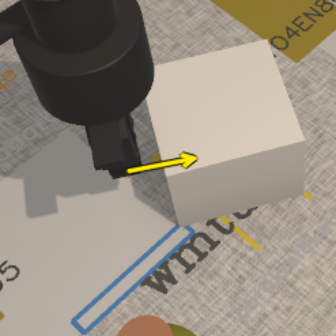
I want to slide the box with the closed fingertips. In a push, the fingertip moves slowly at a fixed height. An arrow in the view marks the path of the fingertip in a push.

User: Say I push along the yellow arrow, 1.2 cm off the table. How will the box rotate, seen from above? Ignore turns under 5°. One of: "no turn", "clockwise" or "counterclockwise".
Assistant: no turn

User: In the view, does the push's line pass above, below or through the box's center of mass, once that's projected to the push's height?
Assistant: Through it

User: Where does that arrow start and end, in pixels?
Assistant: From [129, 171] to [194, 158]
